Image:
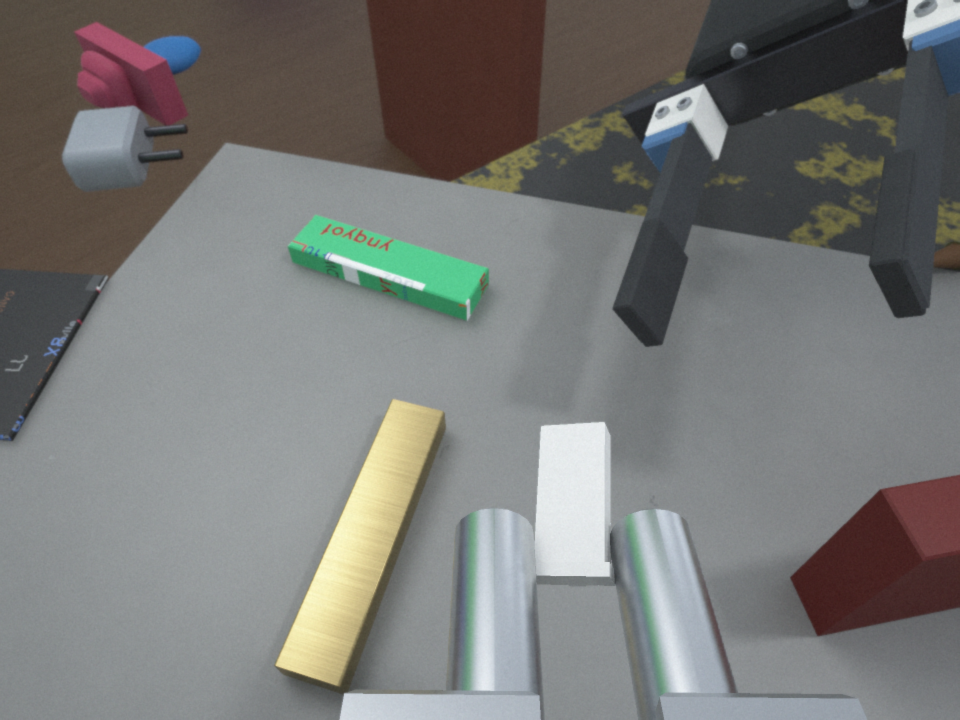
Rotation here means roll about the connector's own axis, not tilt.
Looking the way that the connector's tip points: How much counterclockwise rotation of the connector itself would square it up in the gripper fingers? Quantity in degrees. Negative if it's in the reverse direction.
-19
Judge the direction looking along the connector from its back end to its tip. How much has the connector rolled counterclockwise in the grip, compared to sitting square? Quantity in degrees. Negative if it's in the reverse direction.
19
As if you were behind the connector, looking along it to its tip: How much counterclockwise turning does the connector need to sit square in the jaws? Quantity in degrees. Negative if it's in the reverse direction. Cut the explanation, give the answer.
-19
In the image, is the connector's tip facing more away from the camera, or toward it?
Away
